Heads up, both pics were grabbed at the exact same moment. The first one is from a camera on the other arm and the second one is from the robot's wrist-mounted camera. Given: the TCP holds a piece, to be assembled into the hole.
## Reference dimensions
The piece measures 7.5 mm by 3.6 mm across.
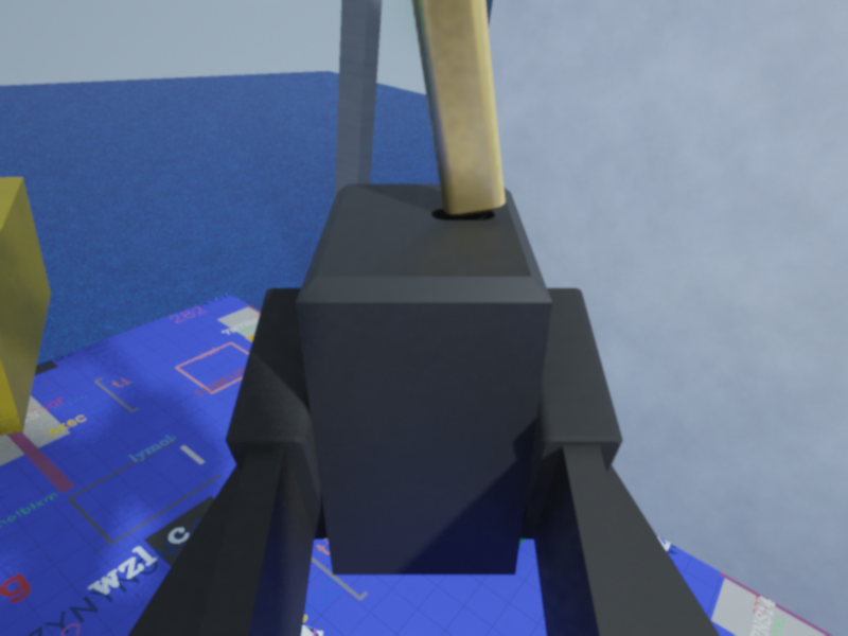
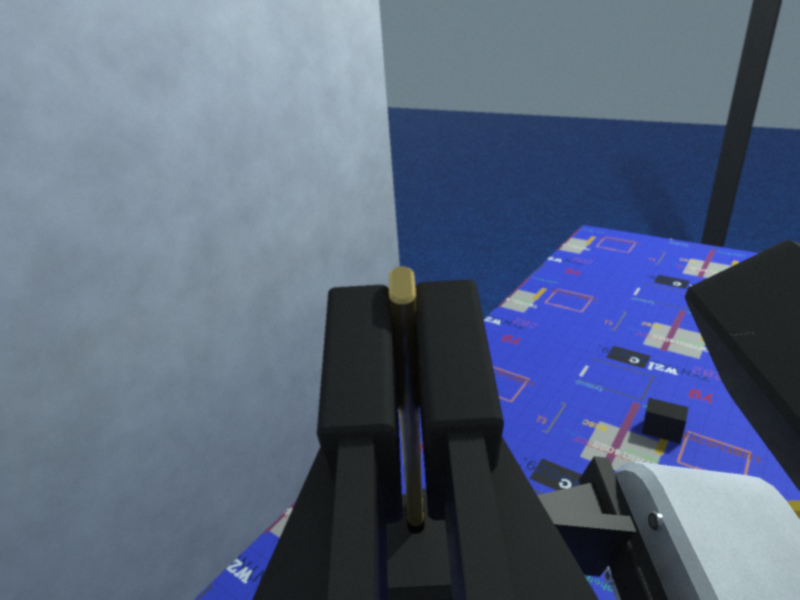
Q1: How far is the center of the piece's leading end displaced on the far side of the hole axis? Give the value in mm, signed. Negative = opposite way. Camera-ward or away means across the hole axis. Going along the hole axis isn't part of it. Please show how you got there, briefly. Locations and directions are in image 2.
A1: Image 2: tip at (415, 510), hole at (415, 517)
Image 1: tip at (474, 209), hole at (463, 214)
Let g be the gap along the axis, d the offset away from image 2's camera, and s the offset to the right in image 2
s ≈ 0.0 mm
In image 2 it looks 1.5 mm out along the axis: 0.54 g + 0.84 d = 1.5
In image 1 it looks 0.6 mm out along the axis: 0.93 g + 0.02 d - 0.37 s = 0.6
Solving: g = 0.6 mm, d = 1.4 mm
Answer: 1.4
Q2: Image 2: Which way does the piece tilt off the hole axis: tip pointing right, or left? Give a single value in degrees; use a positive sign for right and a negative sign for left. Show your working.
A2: Tip at (415, 510)
50 mm back along its center line: (407, 378)
If it were straight, that would be at (408, 343)
The difference has a component of 2.5 px left
At about 5.87 px/mm, that's 2.5 / 5.87 = 0.4 mm
Its rear end leans asin(0.4 / 50) = 0° that way
Answer: 0
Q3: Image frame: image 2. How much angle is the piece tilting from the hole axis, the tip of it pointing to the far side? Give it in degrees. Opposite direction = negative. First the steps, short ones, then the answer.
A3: If it were straight, the piece would be seen about 33° from end-on
It's seen about 24° from end-on
Its rear end leans 33 - 24 = 9° to the near side, so its tip points to the far side
Answer: 9
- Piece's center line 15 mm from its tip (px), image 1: (458, 79)
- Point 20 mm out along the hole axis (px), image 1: (469, 33)
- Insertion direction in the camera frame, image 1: [0.00, 0.85, 0.53]
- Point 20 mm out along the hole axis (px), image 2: (413, 461)
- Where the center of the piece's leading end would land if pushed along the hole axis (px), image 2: (415, 512)
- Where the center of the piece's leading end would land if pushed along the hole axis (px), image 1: (474, 214)
